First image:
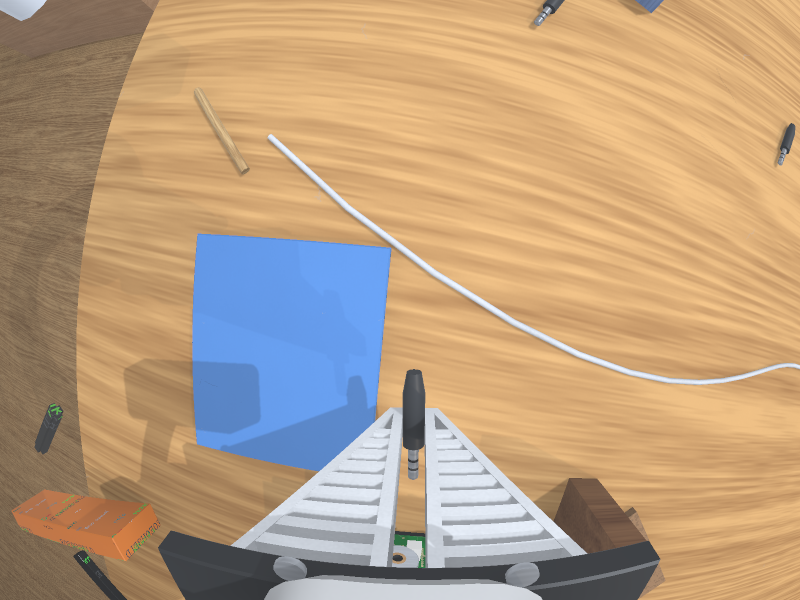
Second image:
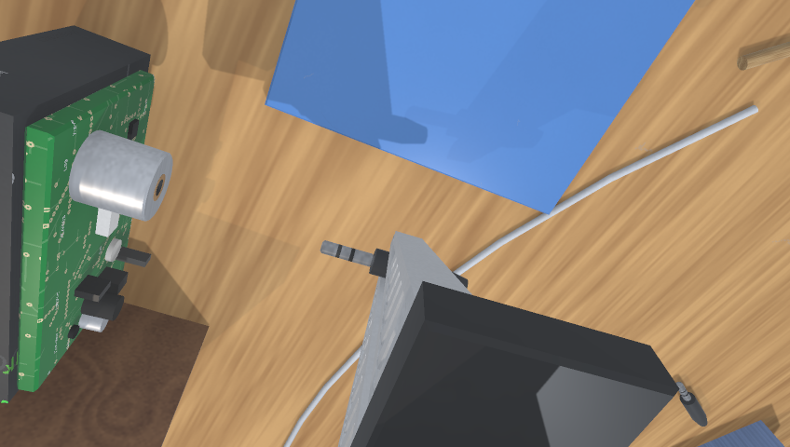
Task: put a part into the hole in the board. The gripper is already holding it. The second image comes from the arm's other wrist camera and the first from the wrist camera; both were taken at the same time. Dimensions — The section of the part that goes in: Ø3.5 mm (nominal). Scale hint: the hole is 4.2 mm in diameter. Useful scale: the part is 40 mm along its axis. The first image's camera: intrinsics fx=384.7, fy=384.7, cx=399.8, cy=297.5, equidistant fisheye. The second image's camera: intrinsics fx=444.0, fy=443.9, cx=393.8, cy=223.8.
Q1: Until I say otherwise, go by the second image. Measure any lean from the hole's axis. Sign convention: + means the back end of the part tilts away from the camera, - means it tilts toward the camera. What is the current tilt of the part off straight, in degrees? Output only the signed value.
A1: -8

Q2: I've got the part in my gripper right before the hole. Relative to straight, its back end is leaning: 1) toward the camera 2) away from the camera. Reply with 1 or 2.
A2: 1

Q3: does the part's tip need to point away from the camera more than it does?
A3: no

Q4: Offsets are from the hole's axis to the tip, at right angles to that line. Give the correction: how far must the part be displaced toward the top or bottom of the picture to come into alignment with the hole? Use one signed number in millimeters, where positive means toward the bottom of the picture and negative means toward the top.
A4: -2 mm

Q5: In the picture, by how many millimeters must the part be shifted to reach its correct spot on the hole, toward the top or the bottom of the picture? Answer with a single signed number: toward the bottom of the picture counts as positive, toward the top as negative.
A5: -2 mm

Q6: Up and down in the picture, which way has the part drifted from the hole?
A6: Down
